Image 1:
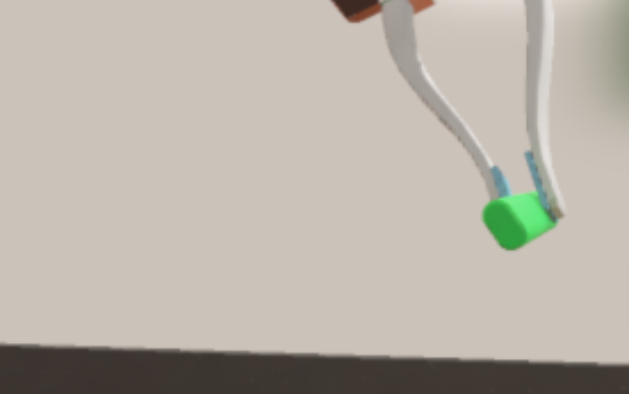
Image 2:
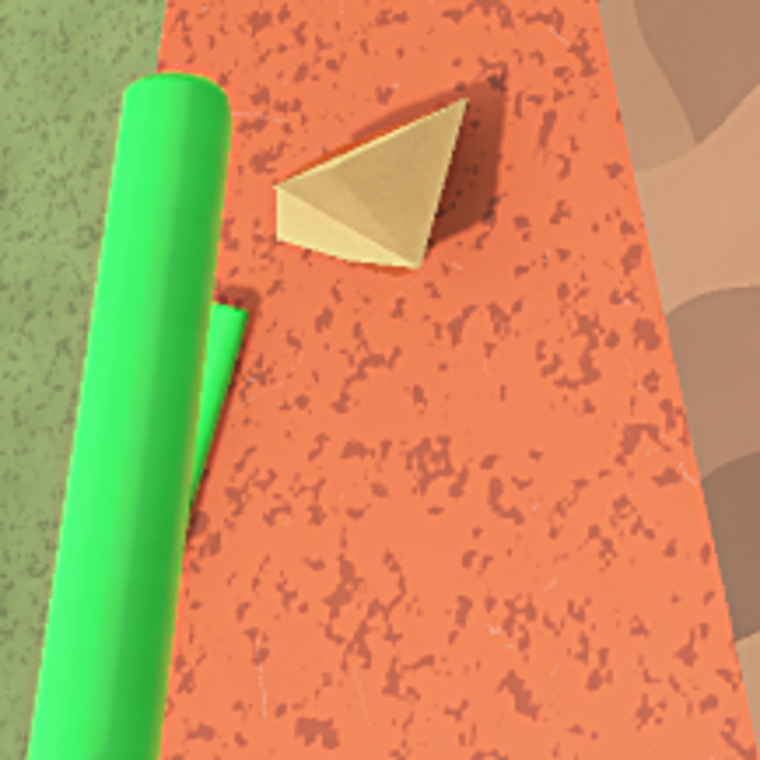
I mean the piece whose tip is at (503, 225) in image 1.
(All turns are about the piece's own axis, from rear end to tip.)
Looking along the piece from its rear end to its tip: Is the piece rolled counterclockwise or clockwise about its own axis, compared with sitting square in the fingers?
clockwise
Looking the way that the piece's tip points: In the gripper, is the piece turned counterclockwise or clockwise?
clockwise
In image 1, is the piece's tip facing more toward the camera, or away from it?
toward
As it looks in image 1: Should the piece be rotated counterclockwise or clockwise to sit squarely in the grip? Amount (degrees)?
clockwise, 12°
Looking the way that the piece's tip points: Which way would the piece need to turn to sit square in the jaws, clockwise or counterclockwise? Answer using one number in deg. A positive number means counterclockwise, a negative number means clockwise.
12
